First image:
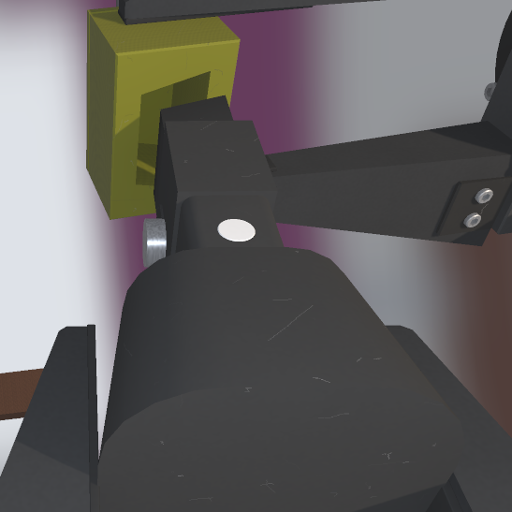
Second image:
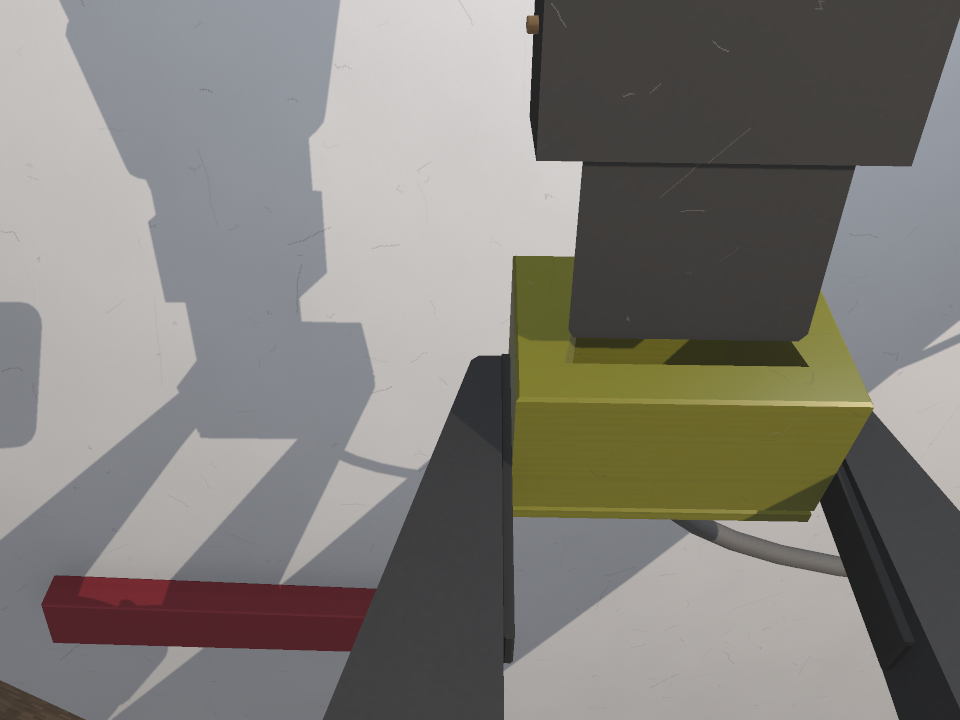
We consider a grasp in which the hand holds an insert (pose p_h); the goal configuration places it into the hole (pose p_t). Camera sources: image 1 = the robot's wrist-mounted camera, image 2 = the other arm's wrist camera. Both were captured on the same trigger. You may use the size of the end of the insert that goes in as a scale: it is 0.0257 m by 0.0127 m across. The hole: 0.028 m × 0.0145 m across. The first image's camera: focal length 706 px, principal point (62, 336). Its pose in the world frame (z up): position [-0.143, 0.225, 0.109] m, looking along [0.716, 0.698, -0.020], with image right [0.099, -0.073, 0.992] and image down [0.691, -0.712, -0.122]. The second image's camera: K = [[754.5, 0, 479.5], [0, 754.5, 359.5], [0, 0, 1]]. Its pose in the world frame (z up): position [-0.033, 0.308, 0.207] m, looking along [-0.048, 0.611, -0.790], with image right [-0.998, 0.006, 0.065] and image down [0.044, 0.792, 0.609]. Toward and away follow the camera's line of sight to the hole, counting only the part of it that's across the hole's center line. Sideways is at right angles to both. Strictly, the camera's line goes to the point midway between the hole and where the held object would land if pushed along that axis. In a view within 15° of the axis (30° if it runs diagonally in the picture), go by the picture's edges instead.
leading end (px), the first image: (186, 150)
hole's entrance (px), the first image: (170, 137)
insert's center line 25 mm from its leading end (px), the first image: (200, 218)
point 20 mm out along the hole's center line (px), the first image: (203, 187)
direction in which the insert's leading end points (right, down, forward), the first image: [0.02, -0.70, 0.71]
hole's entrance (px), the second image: (676, 321)
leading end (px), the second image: (674, 312)
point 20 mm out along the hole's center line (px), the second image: (713, 178)
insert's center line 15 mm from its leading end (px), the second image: (695, 186)
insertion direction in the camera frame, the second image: [0.00, 0.70, 0.72]
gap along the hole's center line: 4 mm
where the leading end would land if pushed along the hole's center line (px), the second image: (668, 335)
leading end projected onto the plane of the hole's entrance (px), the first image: (180, 141)
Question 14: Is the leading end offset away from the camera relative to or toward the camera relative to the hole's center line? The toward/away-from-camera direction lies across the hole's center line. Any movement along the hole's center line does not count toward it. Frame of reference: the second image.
toward
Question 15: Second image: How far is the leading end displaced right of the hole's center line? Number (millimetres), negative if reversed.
0
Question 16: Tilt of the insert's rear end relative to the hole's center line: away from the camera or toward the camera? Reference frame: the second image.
away
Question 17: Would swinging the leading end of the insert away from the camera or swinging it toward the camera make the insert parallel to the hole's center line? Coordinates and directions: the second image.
away
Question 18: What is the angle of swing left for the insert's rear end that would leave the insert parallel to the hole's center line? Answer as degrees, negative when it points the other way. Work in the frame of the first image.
-11
